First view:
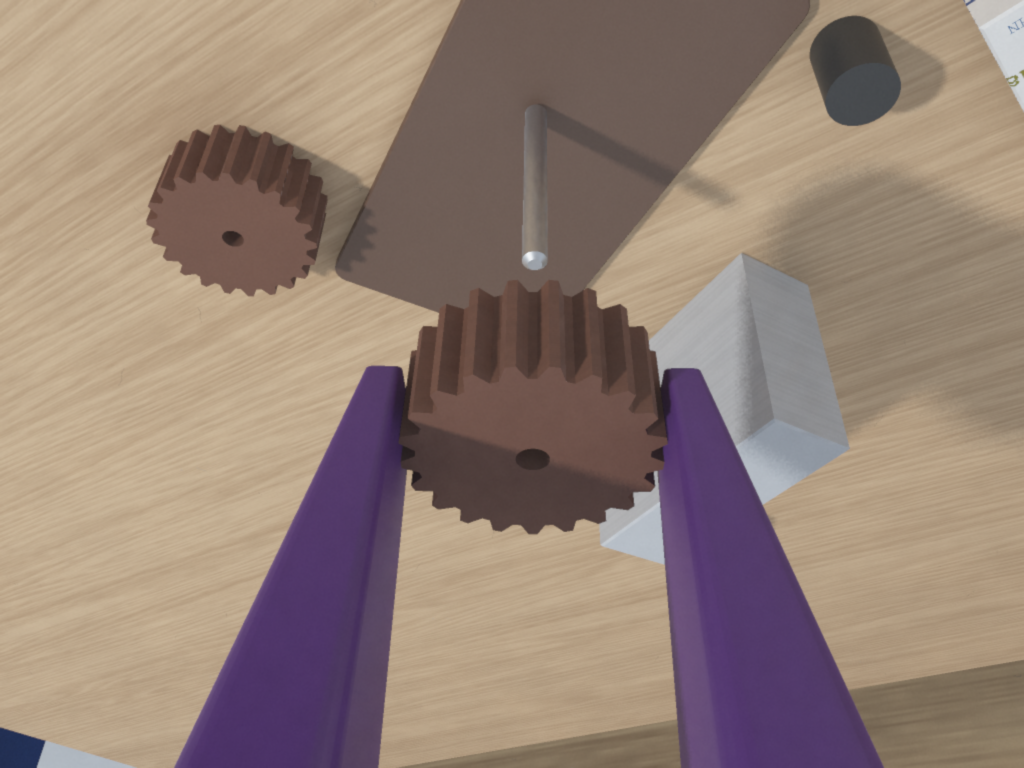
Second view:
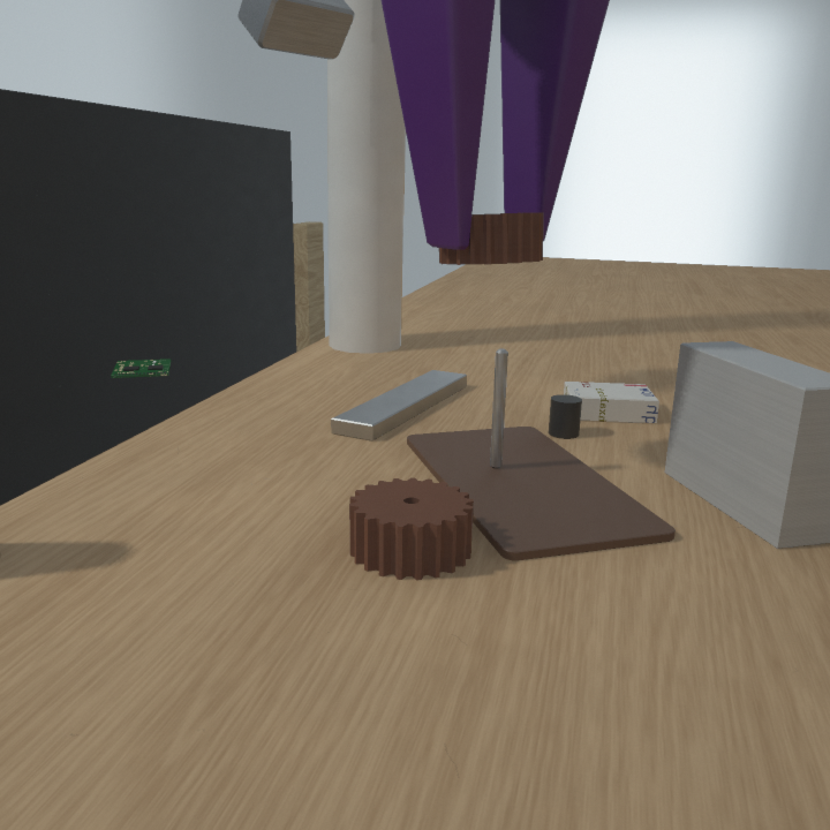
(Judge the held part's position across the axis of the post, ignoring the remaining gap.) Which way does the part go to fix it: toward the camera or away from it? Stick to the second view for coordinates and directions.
Toward the camera, 5.0 mm.

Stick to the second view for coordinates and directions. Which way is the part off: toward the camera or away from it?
Away from the camera, 5.0 mm.

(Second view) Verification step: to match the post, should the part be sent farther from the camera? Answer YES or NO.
NO

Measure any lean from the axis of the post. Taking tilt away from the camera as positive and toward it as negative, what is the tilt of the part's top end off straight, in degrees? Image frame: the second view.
+3°

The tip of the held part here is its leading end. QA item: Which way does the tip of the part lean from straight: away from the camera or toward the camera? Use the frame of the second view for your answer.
The tip leans 3° toward the camera.

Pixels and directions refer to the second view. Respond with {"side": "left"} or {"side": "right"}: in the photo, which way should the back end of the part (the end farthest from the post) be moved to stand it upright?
{"side": "right"}

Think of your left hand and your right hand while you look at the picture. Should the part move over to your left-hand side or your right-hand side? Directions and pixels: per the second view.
It should move over to the right-hand side.

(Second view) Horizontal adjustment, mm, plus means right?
6.1 mm

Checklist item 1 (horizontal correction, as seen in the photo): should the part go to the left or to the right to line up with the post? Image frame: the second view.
Right
